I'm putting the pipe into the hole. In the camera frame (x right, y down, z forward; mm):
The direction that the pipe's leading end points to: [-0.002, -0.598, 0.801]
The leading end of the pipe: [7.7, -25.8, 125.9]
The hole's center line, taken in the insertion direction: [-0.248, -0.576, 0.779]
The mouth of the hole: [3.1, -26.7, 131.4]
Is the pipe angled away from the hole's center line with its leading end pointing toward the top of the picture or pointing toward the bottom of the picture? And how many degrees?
0°

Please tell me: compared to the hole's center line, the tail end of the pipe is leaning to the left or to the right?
Left

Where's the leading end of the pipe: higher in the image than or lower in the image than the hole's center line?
Higher

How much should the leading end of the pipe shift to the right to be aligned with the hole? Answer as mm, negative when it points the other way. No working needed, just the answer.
-3.2
